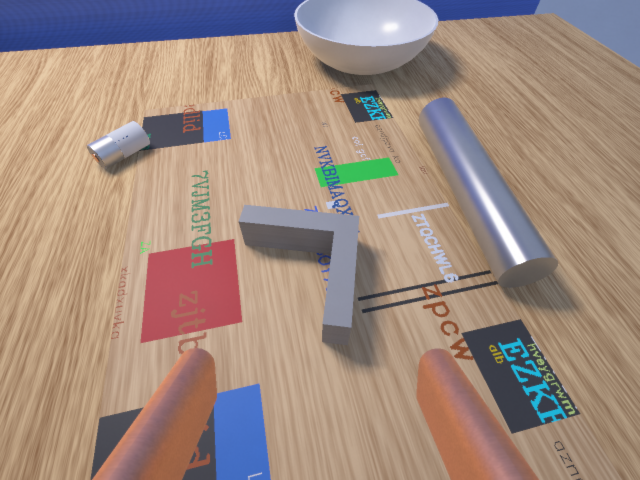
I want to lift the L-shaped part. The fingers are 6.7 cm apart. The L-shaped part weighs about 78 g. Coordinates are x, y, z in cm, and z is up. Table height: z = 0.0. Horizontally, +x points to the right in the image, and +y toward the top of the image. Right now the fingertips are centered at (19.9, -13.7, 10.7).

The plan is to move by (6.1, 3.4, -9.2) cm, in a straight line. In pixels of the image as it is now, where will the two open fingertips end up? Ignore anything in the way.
(361, 362) and (471, 362)

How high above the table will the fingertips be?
1.5 cm

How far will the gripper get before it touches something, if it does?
All the way
